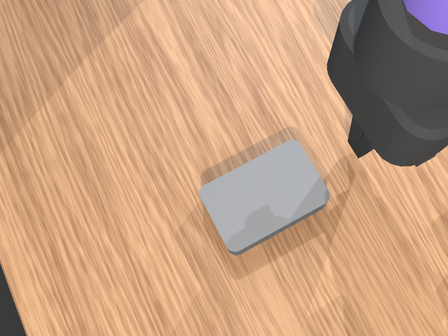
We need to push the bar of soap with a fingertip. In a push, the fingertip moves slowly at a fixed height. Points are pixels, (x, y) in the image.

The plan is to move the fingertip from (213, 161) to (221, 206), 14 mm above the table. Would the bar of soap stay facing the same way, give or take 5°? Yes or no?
No
